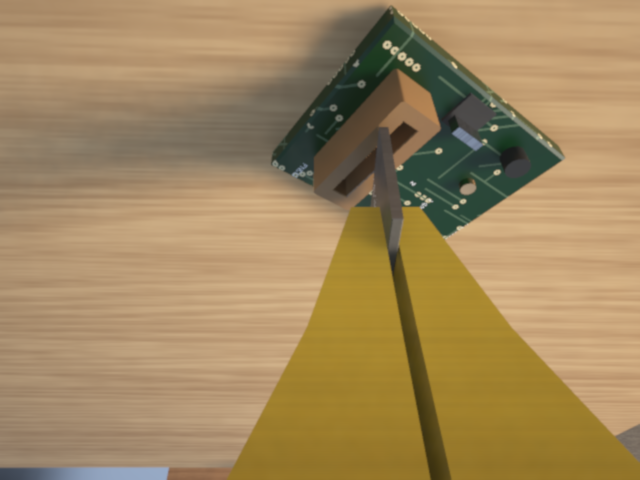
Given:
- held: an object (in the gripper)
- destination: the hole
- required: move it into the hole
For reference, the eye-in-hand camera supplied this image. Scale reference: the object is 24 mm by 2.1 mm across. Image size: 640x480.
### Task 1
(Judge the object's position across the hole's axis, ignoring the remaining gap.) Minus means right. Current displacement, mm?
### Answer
-1 mm
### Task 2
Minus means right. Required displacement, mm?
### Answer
1 mm
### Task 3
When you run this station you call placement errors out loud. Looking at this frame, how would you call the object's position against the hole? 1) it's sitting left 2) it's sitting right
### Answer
2
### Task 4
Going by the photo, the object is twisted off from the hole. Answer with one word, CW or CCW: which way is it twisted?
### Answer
CCW
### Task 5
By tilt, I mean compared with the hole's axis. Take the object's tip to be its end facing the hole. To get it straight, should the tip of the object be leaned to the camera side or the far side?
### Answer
Lean it 6° to the camera side.
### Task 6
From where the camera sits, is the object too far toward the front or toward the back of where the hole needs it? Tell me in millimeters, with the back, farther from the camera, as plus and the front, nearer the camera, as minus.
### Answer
+1 mm
